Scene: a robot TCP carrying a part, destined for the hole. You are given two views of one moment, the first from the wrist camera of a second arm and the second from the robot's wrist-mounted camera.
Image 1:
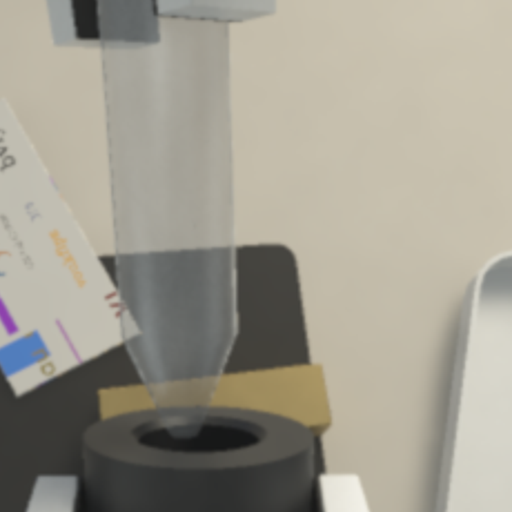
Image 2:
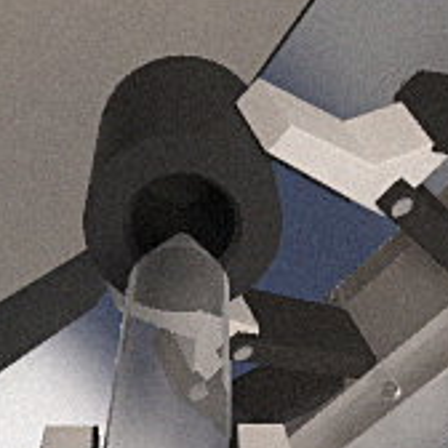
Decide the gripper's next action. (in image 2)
Tilt the part's tail end 2° to the right, pivoting on its leading end. Shift the part 0.28 cm toward the viewer. Then push it straight in.
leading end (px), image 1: (184, 434)
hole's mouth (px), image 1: (199, 432)
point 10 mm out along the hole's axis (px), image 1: (199, 367)
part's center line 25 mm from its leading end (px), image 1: (175, 260)
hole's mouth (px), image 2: (182, 228)
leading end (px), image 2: (182, 243)
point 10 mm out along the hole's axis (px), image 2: (182, 257)
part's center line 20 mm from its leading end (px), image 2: (177, 308)
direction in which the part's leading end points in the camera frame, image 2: [0.04, -0.65, 0.76]
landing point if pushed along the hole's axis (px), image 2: (182, 243)
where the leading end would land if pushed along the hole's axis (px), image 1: (184, 435)

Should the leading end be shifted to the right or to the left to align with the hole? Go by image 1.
right

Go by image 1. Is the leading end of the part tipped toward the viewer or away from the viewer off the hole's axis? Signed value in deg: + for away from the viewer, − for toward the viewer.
-1

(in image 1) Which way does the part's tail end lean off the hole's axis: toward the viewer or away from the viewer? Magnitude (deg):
away, 1°

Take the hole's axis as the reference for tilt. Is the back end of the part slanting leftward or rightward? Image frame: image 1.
It slants leftward.

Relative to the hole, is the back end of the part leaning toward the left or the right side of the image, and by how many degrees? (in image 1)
Toward the left side, 2 degrees
